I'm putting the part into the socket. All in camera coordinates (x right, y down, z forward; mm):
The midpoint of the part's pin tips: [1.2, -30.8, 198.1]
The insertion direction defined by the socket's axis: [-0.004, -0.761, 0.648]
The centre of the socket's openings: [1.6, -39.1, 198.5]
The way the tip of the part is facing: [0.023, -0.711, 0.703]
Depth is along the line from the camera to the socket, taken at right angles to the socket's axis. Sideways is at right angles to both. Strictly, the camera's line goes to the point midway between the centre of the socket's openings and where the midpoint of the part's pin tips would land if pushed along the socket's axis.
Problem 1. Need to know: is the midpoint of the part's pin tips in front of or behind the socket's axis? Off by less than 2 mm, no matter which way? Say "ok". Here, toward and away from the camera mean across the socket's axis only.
behind

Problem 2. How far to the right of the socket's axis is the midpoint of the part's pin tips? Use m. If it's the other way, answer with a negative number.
0.000

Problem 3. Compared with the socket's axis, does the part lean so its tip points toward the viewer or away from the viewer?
away

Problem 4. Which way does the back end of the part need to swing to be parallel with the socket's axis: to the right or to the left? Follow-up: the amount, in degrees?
1.5° right
